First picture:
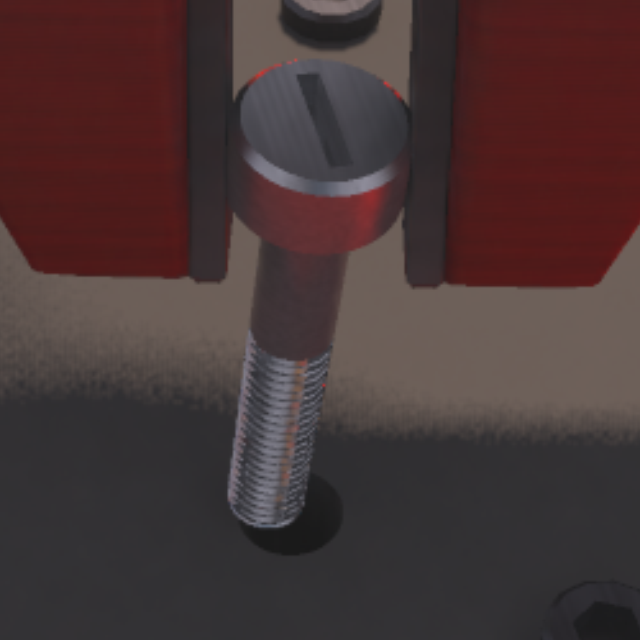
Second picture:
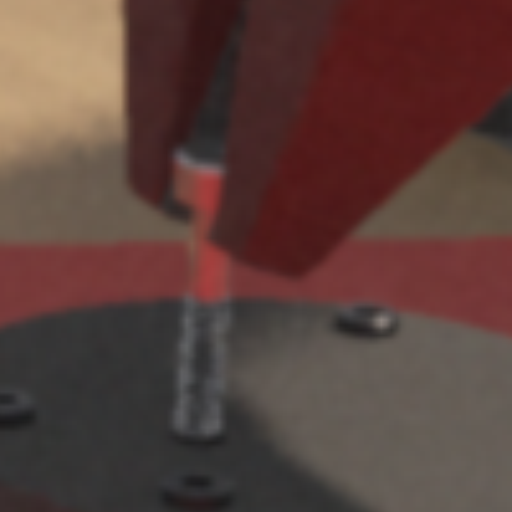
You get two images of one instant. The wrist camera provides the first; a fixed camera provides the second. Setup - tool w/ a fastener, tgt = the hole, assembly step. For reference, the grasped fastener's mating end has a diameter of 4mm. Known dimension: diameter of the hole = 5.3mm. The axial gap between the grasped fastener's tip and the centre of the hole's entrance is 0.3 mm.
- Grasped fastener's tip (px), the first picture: (265, 498)
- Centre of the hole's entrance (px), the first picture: (290, 511)
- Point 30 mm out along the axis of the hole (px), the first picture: (295, 62)
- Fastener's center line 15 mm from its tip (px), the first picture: (294, 310)
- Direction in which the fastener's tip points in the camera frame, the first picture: [-0.12, 0.61, 0.79]
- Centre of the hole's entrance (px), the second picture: (197, 437)
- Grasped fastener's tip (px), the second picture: (197, 428)
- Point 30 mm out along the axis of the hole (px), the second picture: (220, 121)
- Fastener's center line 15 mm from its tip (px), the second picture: (209, 279)
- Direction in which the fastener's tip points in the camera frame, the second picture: [-0.03, 0.88, 0.46]
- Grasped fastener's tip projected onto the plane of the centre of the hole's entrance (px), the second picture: (197, 432)
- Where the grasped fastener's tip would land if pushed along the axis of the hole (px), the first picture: (265, 502)
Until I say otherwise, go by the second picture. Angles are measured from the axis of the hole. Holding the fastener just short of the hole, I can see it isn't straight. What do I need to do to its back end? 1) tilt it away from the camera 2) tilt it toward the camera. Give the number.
1
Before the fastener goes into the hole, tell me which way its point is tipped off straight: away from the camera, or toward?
Away
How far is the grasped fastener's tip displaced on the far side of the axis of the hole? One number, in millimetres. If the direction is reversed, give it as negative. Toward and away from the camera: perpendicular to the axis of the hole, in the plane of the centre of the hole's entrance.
1.4
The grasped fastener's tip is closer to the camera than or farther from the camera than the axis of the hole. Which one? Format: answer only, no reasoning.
Farther
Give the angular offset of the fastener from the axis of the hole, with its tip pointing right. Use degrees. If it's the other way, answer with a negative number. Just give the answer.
0
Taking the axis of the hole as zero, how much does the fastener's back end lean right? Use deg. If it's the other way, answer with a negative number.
0
